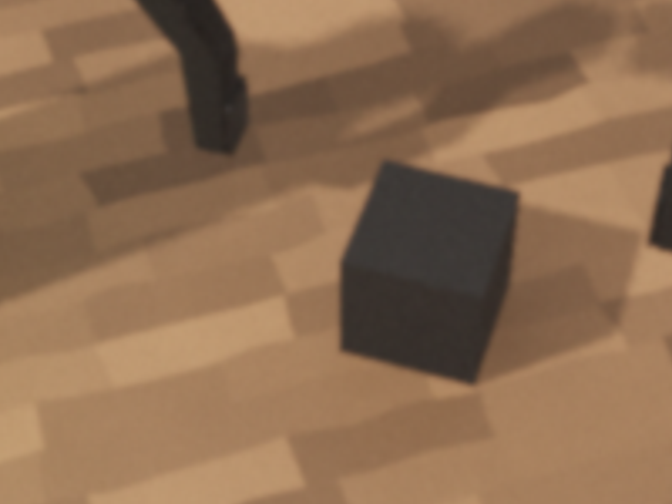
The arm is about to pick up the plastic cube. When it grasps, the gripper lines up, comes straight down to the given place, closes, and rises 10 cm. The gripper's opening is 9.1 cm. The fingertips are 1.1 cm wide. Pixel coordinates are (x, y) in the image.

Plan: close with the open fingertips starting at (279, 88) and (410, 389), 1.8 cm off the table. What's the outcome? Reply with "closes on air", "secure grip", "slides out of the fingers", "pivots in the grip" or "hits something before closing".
slides out of the fingers
